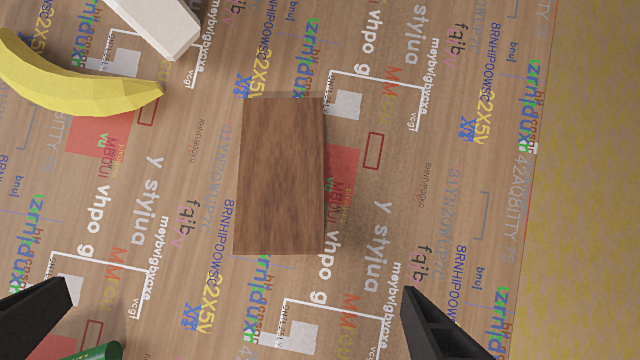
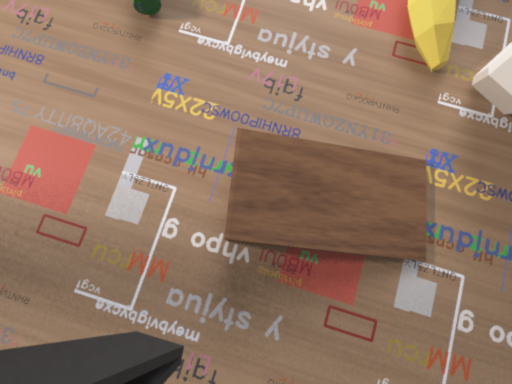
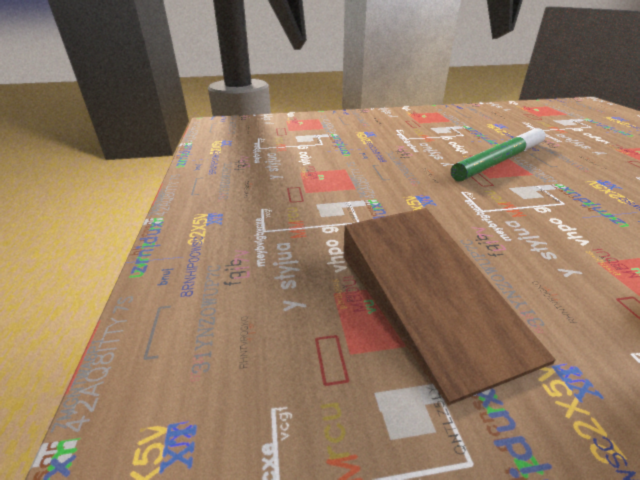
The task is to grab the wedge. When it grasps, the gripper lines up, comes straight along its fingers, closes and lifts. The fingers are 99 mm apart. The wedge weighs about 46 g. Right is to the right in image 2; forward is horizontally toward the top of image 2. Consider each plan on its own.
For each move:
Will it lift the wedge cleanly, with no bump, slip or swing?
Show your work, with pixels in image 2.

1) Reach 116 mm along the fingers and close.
Open fingertips: (323, 299) and (340, 109)
Their height above the table: 11 mm
Way in: clear.
The fingers overlap it by 7 mm from their tips.
Width at the pads: 54 mm
Once gripped, the pads press on it head-on.
Weight: about 46 g
Center of mass: (305, 195)
The pads can hold that.
Answer: Yes.

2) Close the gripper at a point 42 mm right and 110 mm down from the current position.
Open fingertips: (308, 284) and (326, 103)
Their height above the table: 6 mm
Way in: clear.
The fingers overlap it by 14 mm from their tips.
Width at the pads: 54 mm
Once gripped, the pads press on it head-on.
Weight: about 46 g
Center of mass: (305, 195)
The pads can hold that.
Answer: Yes.

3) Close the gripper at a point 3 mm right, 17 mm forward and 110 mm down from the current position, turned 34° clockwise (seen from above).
Open fingertips: (179, 226) and (302, 94)
Their height above the table: 7 mm
Way in: clear.
The fingers overlap it by 19 mm from their tips.
They meet a corner or a slope.
That's too steep for friction to hold.
Answer: No.
